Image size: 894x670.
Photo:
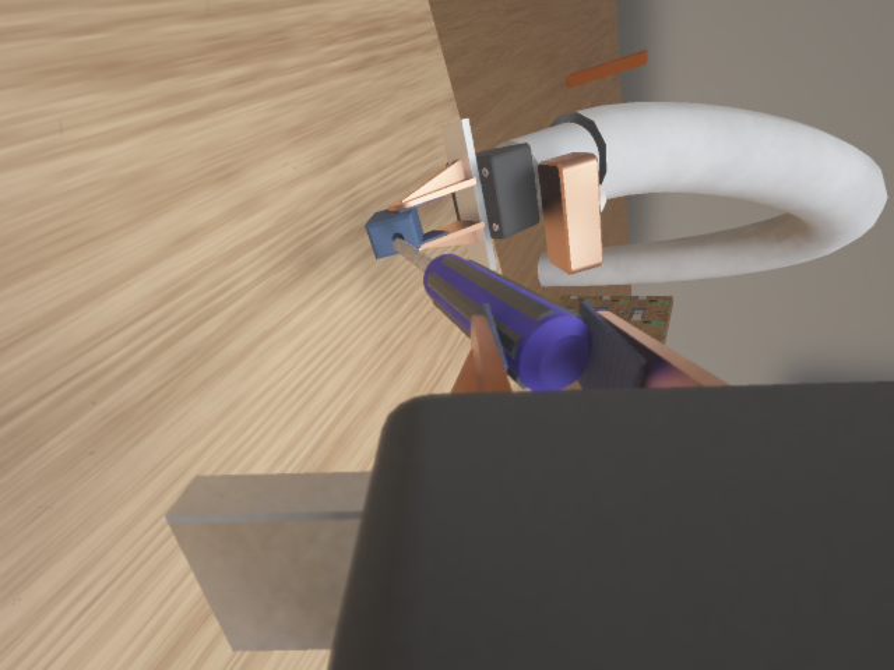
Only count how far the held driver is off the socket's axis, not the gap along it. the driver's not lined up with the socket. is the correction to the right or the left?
to the left
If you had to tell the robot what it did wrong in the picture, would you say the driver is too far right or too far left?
I'd say it's too far right.
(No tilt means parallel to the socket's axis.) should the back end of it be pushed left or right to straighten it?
left
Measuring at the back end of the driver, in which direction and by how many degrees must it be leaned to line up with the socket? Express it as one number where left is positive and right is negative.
+19°
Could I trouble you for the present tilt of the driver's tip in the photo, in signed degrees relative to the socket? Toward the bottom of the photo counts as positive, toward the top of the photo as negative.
+4°
